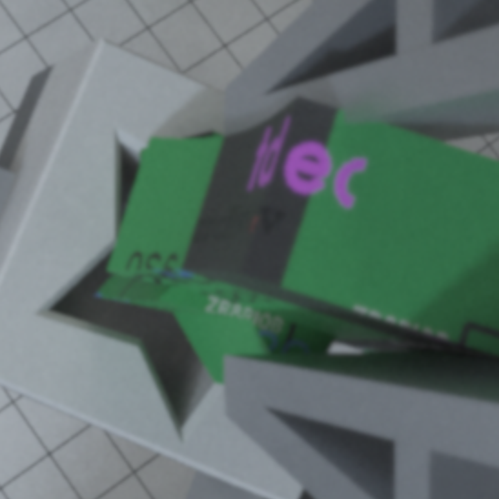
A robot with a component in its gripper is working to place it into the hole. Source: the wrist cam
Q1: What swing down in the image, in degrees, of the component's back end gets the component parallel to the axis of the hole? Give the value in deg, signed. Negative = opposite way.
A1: 0
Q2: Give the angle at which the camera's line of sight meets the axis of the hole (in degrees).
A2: 24°
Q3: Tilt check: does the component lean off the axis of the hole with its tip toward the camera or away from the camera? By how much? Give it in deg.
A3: 0°
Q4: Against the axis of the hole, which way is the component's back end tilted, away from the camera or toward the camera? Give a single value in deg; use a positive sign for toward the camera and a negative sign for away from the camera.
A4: 0
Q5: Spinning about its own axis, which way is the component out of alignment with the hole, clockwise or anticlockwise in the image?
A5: It's out anticlockwise.
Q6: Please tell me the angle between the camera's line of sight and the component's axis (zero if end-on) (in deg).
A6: 24°
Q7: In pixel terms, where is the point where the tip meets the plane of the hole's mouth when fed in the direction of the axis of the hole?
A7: (207, 253)
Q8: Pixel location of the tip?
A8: (210, 253)
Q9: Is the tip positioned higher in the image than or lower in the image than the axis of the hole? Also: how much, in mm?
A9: Higher, 2.1 mm
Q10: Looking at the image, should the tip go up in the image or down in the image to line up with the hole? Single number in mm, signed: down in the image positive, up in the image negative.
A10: 2.1
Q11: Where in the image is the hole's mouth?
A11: (200, 275)
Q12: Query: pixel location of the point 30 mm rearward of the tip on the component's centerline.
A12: (392, 250)
